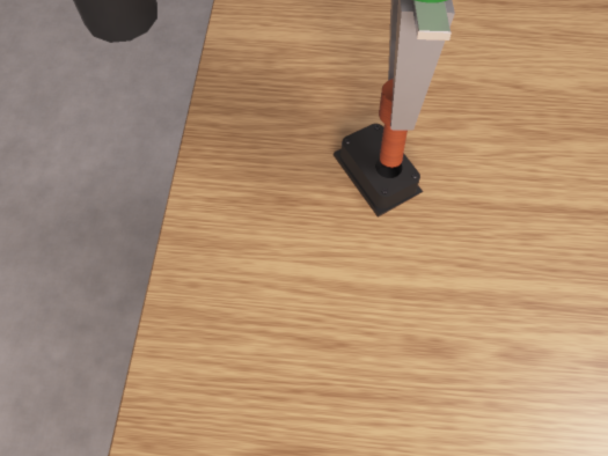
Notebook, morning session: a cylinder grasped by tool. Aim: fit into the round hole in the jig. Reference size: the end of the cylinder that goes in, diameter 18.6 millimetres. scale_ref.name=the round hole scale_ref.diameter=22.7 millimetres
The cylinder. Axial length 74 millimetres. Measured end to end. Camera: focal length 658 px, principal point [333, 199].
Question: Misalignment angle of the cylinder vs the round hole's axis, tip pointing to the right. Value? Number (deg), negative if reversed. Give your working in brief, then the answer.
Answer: Tip at [390, 159]
30 mm back along its center line: [395, 133]
If it were straight, that would be at [395, 137]
The difference has a component of 1.5 px to the left
At about 1.29 px/mm, that's 1.5 / 1.29 = 1.2 mm
Its tail end leans asin(1.2 / 30) = 2° that way, so its tip points to the right
=> +2
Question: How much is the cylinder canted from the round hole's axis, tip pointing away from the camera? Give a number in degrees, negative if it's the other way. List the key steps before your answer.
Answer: If it were straight, the cylinder would be seen about 35° from end-on
It's seen about 43° from end-on
Its tail end leans 43 - 35 = 8° further from the camera, so its tip points nearer to the camera
=> -8
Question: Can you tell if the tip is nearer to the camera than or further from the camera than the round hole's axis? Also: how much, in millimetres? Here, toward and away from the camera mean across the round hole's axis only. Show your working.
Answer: Tip at [390, 159], round hole at [388, 166]
Gap along the axis ≈ 12.6 mm
Pushed straight in, it lands at [388, 167]
Its miss has a component of 0.8 px nearer to the camera
Scale that way ≈ 1.0 px/mm
Offset = 0.8 / 1.0 = 0.8 mm
=> Nearer, 0.8 mm
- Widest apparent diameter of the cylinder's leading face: 20 px
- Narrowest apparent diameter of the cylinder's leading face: 15 px
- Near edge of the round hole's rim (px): [386, 177]
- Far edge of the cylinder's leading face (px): [392, 152]
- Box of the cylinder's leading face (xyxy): [380, 152, 400, 166]
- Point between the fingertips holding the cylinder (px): [399, 111]
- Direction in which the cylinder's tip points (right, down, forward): [-0.04, 0.63, 0.77]
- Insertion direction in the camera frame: [-0.05, 0.51, 0.86]
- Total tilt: 9 deg
